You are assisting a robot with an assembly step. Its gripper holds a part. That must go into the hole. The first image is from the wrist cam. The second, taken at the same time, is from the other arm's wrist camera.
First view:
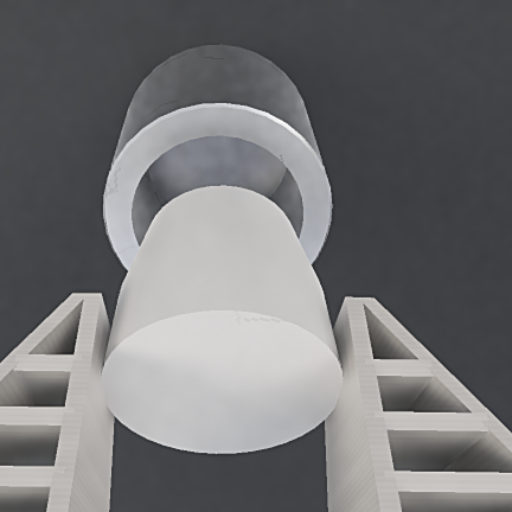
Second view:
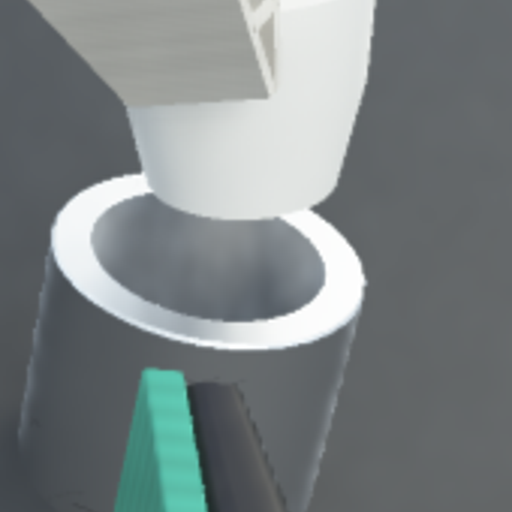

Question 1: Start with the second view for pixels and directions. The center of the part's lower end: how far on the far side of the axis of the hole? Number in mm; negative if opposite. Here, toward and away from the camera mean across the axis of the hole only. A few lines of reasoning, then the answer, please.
The second view: leading end at x=240, y=175, hole at x=207, y=253
The first view: leading end at x=220, y=247, hole at x=217, y=220
Let g be the gap along the axis, d the offset away from the second view's camera, and s the offset to the right in the second view
s ≈ 1.8 mm
In the second view it looks 9.2 mm out along the axis: 0.85 g + 0.53 d = 9.2
In the first view it looks 0.4 mm across the axis (right is positive): -0.98 d - 0.21 s = 0.4
Solving: g = 11.3 mm, d = -0.8 mm
So: -0.8

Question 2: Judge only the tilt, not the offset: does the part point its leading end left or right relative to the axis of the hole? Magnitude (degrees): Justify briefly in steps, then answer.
Leading end at x=240, y=175
10 mm back along its center line: x=241, y=94
If it were straight, that would be at x=257, y=98
The difference has a component of 16.8 px left
At about 9.26 px/mm, that's 16.8 / 9.26 = 1.8 mm
Its rear end leans asin(1.8 / 10) = 10° that way, so its leading end points right
So: Right, 10°

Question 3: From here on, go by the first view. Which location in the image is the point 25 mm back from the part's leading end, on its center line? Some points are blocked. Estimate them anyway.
x=221, y=388

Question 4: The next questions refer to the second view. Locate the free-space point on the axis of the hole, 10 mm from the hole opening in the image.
x=223, y=179

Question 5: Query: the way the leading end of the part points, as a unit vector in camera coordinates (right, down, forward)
[0.08, 0.88, 0.46]

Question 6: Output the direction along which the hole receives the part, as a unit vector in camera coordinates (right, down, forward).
[-0.08, 0.84, 0.54]

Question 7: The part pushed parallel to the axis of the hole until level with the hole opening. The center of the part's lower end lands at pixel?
x=222, y=260

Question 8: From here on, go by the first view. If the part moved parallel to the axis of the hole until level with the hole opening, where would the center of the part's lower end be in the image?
x=220, y=209
